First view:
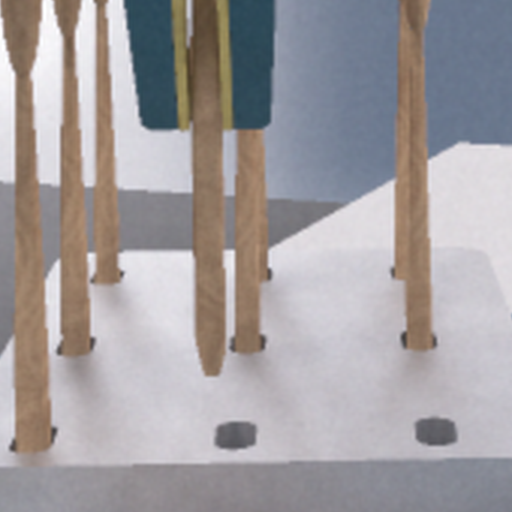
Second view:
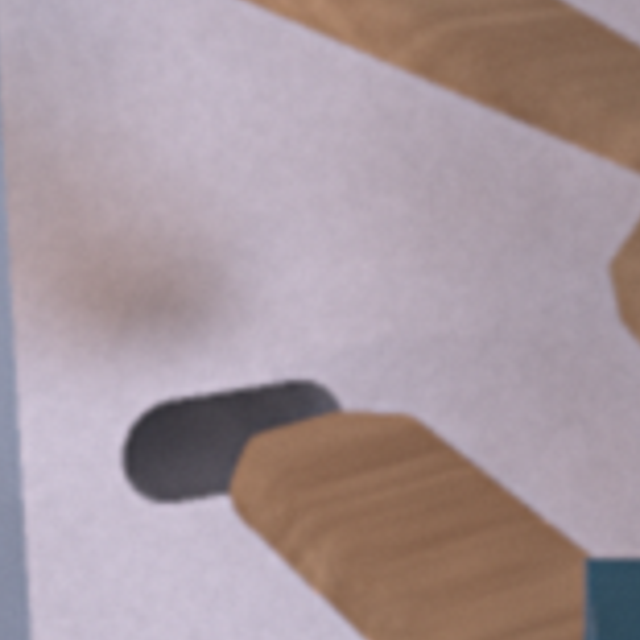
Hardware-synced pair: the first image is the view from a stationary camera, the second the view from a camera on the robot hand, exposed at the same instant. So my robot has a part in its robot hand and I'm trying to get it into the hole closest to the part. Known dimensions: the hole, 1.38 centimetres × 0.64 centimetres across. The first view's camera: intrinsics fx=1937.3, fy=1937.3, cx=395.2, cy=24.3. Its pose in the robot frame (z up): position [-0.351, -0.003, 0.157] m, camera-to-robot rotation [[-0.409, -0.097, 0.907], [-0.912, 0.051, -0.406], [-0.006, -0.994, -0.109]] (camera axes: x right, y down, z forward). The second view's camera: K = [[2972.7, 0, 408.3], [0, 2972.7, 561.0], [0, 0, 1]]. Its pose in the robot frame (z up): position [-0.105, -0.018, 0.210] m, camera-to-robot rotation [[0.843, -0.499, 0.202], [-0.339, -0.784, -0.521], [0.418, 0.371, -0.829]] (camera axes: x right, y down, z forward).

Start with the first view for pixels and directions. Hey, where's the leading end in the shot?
(210,370)
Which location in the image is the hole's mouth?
(235,435)
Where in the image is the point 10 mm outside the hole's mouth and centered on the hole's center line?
(234,372)
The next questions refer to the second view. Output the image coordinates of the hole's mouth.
(234,441)
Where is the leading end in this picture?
(302,444)
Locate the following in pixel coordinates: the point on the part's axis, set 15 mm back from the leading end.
(418,545)
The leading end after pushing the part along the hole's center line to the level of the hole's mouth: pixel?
(231,382)
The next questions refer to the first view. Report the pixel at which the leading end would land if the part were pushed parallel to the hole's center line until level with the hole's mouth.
(212,435)
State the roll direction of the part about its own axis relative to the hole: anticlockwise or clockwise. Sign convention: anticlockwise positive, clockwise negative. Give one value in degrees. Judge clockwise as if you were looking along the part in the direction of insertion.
+7
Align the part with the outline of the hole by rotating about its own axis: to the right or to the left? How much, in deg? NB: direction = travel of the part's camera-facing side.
7° left
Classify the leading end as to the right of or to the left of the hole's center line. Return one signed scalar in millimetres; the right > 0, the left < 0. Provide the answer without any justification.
-3.6
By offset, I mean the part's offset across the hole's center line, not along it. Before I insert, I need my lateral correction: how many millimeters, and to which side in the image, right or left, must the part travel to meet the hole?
3.6 mm, right
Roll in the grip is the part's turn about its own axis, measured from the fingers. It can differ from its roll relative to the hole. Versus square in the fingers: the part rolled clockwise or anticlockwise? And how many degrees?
7° anticlockwise
